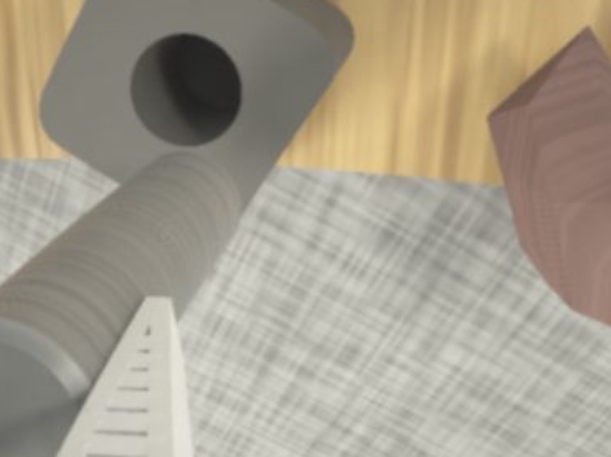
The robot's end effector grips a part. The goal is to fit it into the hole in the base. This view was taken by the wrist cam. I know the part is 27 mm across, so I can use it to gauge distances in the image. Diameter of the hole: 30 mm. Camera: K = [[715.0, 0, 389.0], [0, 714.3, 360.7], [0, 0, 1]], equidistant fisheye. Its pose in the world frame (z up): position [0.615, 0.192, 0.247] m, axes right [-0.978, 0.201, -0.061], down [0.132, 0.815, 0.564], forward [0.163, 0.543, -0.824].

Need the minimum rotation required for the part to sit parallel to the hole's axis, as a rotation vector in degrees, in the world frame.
[-4, 3, 0]

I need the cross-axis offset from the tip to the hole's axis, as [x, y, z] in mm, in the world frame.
[-0.2, -23.7, 0.0]

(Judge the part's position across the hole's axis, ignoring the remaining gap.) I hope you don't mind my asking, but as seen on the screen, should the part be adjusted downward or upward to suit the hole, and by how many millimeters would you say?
Upward, 23 mm

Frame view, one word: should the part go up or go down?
up

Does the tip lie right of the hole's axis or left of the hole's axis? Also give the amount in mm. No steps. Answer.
5 mm right

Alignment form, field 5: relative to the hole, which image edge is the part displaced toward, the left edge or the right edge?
Right edge

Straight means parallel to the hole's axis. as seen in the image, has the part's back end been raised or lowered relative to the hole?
it's been raised.

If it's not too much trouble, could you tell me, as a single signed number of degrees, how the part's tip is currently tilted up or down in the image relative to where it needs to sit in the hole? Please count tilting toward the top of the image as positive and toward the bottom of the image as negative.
-4°

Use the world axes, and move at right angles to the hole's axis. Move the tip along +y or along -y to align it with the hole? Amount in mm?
24 mm -y

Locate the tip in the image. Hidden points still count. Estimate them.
(187, 204)

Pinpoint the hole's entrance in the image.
(184, 91)

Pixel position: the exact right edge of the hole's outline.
(242, 88)

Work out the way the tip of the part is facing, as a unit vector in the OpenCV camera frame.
[0.03, -0.50, 0.87]

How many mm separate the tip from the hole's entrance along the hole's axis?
19 mm

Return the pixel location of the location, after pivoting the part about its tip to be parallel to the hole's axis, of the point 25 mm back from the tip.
(151, 249)

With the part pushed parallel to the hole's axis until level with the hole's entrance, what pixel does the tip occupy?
(210, 176)
